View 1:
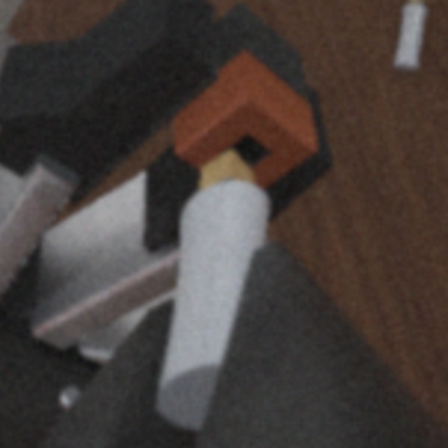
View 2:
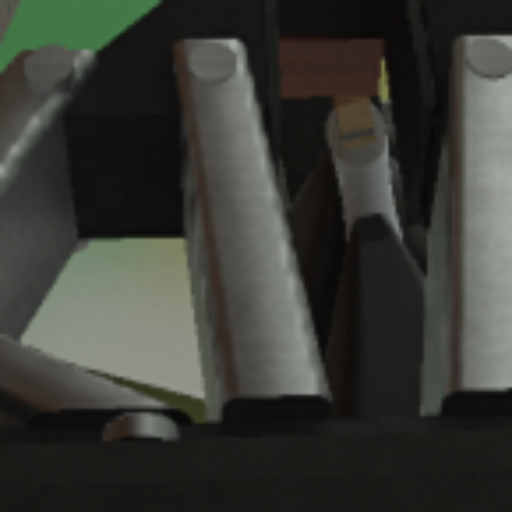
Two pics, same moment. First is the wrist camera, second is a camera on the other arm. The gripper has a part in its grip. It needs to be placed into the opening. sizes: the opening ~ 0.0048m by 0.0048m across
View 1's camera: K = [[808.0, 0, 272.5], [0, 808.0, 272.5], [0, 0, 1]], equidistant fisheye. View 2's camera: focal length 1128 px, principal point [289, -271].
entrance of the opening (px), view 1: [246, 153]
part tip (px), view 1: [228, 169]
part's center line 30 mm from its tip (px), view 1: [214, 352]
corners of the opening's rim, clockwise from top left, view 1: [220, 153], [247, 132], [273, 152], [246, 172]
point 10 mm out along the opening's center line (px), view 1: [251, 207]
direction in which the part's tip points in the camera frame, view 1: [0.00, -0.66, 0.75]
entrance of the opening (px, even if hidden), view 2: [320, 56]
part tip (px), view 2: [349, 89]
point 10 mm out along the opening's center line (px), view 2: [318, 110]
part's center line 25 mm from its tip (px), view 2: [367, 200]
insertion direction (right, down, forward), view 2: [0.02, -0.85, -0.53]
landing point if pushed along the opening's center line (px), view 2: [352, 54]
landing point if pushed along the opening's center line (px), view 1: [226, 135]
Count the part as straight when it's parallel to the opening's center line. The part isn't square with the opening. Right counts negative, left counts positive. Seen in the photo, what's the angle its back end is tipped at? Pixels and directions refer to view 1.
4.0°
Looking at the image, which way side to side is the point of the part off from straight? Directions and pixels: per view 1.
Right
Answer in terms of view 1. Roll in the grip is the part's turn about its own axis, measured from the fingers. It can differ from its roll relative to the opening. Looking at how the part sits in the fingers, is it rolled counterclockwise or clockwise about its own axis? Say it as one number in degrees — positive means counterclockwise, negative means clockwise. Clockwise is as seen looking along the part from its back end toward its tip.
0.0
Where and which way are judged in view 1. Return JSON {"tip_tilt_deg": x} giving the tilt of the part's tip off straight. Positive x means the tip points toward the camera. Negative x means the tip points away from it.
{"tip_tilt_deg": -8.7}
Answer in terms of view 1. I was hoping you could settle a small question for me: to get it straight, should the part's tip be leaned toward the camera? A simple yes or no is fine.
Yes
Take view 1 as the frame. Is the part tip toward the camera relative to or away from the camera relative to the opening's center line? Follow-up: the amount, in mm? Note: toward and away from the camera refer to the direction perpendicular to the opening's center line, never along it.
toward, 3 mm
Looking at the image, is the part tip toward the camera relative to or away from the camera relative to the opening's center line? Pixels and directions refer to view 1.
toward
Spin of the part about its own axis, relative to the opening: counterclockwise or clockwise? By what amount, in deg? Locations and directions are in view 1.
clockwise, 6.9°
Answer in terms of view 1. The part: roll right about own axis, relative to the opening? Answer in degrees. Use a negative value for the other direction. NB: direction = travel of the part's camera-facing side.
+6.9
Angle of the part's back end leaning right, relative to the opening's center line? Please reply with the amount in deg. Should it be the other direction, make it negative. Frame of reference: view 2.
+8.8
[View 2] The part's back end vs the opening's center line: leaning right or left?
right
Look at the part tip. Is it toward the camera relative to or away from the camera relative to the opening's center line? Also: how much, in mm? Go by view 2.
away, 1 mm
